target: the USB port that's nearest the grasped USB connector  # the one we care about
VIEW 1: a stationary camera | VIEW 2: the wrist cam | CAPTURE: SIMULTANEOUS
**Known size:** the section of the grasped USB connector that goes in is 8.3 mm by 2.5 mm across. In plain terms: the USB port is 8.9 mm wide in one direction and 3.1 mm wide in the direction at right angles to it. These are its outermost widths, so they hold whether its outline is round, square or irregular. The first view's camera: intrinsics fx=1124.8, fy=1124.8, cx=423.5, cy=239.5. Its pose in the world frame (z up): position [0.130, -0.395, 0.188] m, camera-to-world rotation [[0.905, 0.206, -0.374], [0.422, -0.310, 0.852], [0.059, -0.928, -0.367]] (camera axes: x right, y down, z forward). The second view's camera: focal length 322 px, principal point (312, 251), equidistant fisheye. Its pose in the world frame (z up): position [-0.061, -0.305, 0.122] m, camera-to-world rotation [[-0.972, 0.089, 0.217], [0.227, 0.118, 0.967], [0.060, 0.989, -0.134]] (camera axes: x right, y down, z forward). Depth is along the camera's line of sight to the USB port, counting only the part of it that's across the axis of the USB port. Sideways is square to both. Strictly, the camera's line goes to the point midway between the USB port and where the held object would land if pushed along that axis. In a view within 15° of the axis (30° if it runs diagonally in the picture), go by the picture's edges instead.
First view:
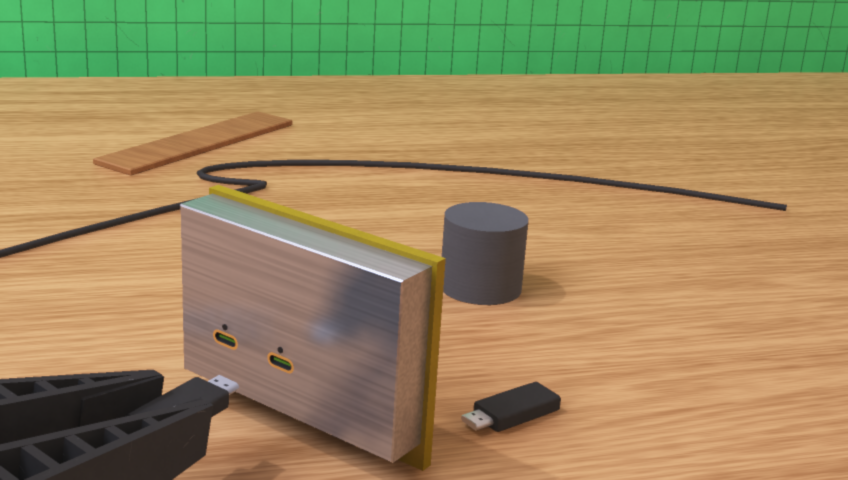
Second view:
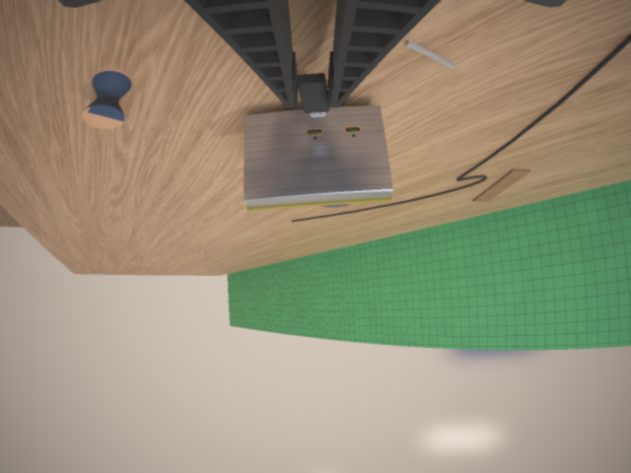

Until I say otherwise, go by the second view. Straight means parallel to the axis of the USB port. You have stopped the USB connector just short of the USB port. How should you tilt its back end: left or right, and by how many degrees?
Right, 3.8°
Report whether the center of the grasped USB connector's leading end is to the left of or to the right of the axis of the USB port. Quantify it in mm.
right, 3 mm
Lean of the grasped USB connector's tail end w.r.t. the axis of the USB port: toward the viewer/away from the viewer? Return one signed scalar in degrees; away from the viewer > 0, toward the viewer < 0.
-0.4
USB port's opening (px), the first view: (280, 362)
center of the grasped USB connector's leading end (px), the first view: (228, 382)
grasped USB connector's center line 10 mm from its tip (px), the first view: (205, 395)
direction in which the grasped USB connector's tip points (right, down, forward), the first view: [0.52, -0.28, 0.81]
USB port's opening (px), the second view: (314, 131)
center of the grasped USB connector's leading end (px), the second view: (318, 115)
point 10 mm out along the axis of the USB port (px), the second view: (313, 123)
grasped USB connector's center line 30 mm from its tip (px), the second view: (311, 83)
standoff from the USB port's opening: 19 mm
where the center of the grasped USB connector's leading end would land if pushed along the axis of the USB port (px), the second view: (319, 131)
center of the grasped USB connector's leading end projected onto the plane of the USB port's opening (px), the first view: (273, 359)
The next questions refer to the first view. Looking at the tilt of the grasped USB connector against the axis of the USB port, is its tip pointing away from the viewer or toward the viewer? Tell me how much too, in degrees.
away, 3.2°
